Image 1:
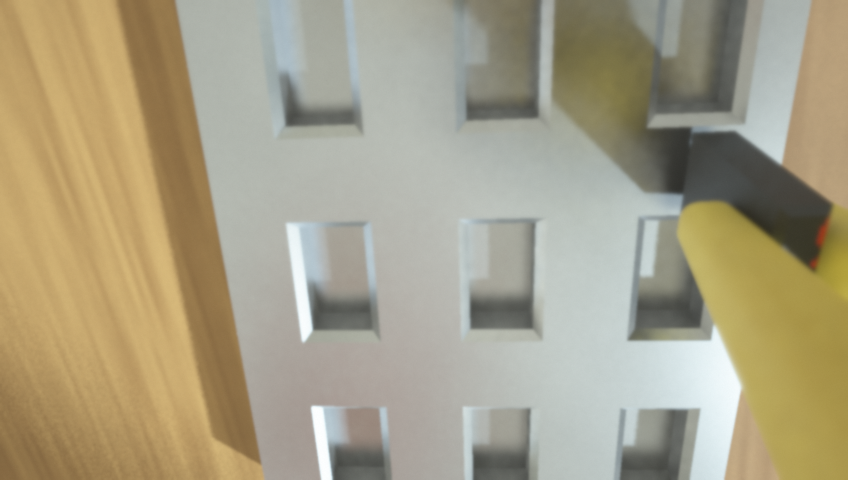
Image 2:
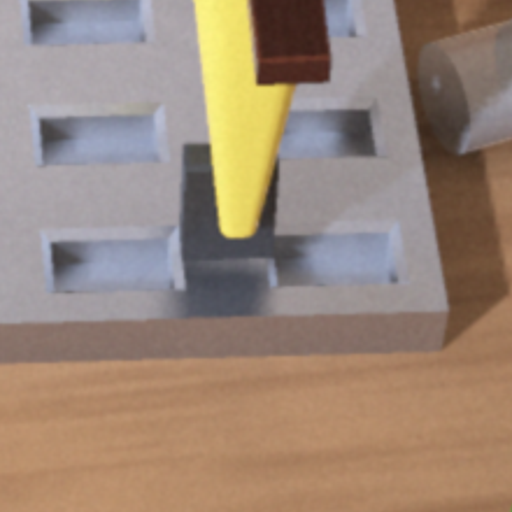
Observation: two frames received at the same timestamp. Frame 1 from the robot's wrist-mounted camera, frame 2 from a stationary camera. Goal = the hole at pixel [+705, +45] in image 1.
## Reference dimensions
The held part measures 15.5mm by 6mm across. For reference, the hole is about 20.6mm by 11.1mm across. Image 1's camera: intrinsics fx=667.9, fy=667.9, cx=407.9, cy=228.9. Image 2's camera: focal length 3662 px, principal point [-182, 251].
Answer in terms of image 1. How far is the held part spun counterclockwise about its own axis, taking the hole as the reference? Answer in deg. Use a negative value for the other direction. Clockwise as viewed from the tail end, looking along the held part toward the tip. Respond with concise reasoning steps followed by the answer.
Across its tip, its midline runs from [695, 219] to [710, 135]
Matched to the hole, that would run from [696, 219] to [709, 135]
So it's rolled about 1° clockwise
Answer: -1
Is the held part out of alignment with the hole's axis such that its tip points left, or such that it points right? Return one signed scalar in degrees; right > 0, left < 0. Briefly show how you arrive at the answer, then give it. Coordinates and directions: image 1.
Tip at [703, 178]
10 mm back along its center line: [731, 206]
If it were straight, that would be at [727, 203]
The difference has a component of 5.0 px right
At about 7.54 px/mm, that's 5.0 / 7.54 = 0.7 mm
Its tail end leans asin(0.7 / 10) = 4° that way, so its tip points left
Answer: -4
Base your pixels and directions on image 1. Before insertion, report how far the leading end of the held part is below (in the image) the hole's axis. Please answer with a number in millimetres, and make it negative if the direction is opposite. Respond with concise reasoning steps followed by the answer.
Tip at [703, 178], hole at [705, 45]
Gap along the axis ≈ 3.1 mm
Pushed straight in, it lands at [696, 171]
Its miss has a component of 128.3 px down in the image
Scale that way ≈ 6.74 px/mm
Offset = 128.3 / 6.74 = 19.0 mm
Answer: 19.0
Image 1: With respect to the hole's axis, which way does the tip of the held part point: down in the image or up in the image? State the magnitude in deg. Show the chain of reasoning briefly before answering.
Tip at [703, 178]
10 mm back along its center line: [731, 206]
If it were straight, that would be at [727, 203]
The difference has a component of 3.3 px down in the image
At about 6.94 px/mm, that's 3.3 / 6.94 = 0.5 mm
Its tail end leans asin(0.5 / 10) = 3° that way, so its tip points up in the image
Answer: up, 3°
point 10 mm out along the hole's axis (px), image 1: [731, 57]
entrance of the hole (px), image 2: [334, 253]
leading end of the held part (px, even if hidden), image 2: [225, 248]
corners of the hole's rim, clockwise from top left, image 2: [271, 229], [390, 226], [399, 276], [278, 279]
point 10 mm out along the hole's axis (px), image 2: [340, 215]
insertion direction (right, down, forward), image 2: [0.01, 0.64, 0.77]
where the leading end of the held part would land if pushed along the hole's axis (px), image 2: [224, 260]
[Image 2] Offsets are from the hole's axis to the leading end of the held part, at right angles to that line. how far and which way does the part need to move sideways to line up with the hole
18.5 mm right
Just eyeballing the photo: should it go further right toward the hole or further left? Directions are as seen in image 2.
It should go further right.
